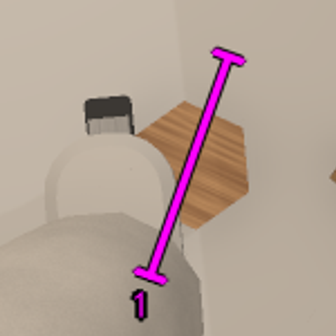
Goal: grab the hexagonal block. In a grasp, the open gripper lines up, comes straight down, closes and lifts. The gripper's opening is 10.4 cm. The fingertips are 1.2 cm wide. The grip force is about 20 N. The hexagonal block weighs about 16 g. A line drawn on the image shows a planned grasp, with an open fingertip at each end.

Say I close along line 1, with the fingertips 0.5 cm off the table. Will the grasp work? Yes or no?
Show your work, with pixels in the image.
Open fingertips: (150, 275) and (228, 56)
Way in: clear.
The fingers overlap it by 0.8 cm from their tips.
Width at the pads: 5.0 cm
Once gripped, the pads press on it about 5° from head-on.
Weight: about 16 g
Center of mass: (190, 165), 0.0 cm horizontally from the middle of where it's gripped
The pads can hold that.
Answer: Yes
